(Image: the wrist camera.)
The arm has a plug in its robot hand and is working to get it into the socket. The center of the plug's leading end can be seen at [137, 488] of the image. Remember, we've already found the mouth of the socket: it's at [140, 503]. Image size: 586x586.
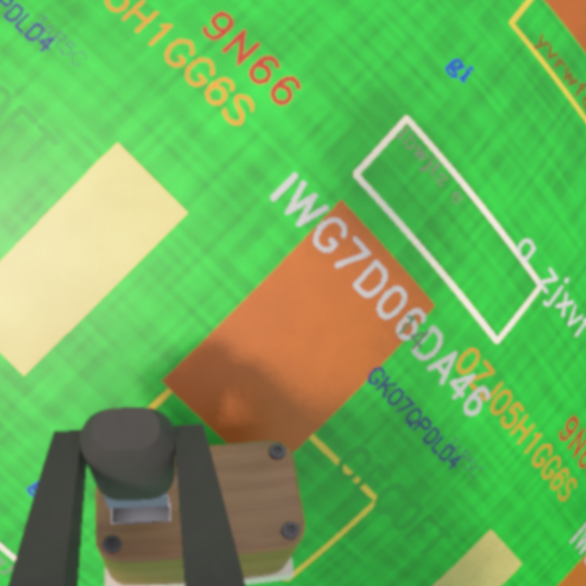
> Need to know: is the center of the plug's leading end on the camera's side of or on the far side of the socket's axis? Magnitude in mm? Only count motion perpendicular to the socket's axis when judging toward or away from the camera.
Far side, 0.8 mm
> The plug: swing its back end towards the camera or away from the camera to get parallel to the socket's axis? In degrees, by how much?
Away, 7°
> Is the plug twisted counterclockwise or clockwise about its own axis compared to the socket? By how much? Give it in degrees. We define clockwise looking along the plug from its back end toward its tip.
0°
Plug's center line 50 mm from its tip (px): [125, 428]
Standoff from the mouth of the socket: 11.2 mm
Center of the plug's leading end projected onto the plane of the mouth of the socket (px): [139, 501]
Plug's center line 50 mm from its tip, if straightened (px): [122, 405]
